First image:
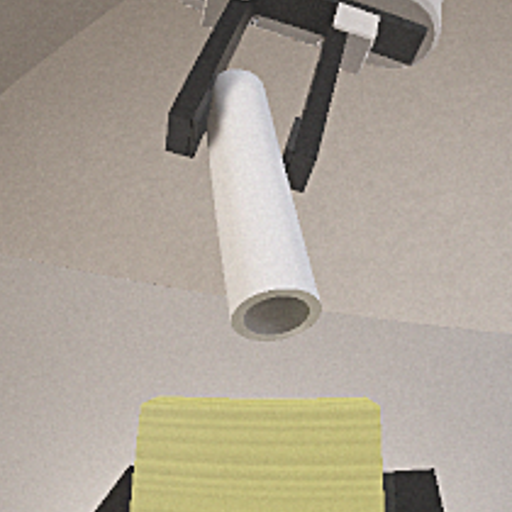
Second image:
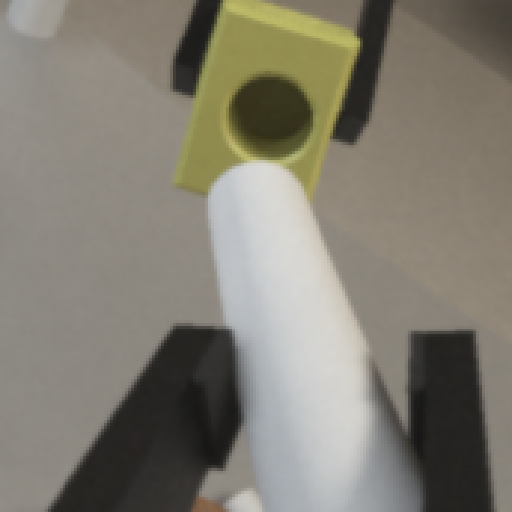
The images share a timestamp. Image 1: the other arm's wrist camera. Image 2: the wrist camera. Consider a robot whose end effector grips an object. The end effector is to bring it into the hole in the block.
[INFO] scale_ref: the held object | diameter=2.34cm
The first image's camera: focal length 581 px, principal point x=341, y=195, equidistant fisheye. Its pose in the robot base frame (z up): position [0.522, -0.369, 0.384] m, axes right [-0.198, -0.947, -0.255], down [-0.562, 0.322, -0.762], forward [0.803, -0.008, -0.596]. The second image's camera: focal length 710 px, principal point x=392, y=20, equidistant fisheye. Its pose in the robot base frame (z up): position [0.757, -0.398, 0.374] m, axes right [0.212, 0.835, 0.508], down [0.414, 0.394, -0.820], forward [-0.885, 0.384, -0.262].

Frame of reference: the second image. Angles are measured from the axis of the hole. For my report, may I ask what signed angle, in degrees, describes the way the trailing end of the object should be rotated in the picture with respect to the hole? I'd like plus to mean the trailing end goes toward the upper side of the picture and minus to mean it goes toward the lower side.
+12°

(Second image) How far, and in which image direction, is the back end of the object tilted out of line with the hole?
10° to the right

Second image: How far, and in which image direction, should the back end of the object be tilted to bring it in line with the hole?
10° to the left

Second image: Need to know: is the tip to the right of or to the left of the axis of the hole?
Left

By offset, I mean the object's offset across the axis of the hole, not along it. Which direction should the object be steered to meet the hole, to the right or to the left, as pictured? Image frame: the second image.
It should be steered to the right.

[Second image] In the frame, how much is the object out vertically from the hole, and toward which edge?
13.9 mm, toward the bottom edge

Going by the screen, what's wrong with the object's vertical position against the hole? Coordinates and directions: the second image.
It's low

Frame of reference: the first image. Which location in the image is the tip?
x=276, y=316

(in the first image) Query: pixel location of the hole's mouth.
x=272, y=432

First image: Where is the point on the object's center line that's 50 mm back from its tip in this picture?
x=249, y=183

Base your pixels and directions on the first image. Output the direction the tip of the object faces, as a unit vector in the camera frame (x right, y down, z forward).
[0.24, 0.69, -0.69]

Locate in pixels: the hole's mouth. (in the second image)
x=269, y=119

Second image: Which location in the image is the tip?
x=256, y=204

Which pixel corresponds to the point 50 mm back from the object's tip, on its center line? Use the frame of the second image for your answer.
x=294, y=340

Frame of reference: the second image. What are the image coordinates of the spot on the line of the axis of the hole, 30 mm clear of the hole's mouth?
x=263, y=145

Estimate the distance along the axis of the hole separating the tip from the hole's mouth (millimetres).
33.1 mm

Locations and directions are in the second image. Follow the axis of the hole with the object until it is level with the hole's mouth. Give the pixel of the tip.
x=264, y=167

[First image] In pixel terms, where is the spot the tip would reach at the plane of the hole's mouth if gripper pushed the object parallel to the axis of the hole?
x=272, y=444
